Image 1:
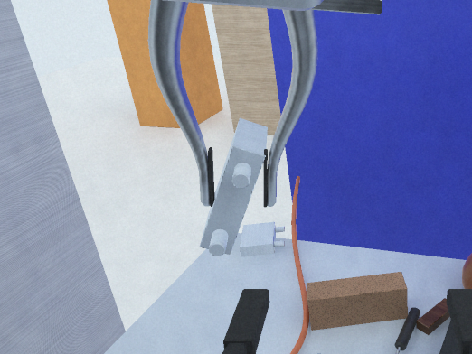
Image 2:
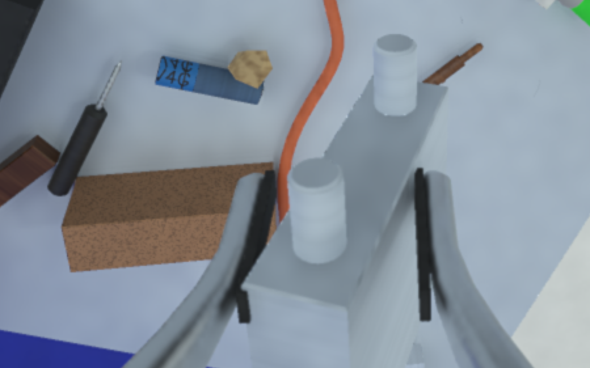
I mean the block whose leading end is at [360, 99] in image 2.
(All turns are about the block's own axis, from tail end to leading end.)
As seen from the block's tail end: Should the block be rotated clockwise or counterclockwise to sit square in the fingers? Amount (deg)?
17.5 deg clockwise
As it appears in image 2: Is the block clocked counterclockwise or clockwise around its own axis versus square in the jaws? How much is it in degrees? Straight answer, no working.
17.5 deg clockwise
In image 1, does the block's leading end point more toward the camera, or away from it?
Toward
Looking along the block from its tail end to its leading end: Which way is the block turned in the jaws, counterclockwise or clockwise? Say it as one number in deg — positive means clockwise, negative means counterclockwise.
-17.5
